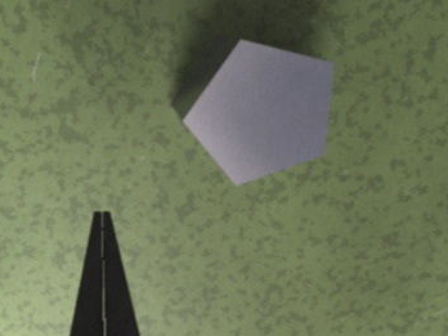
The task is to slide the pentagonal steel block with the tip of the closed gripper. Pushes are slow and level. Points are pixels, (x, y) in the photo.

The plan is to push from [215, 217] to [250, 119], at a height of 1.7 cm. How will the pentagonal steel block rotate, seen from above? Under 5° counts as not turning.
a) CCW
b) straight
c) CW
b
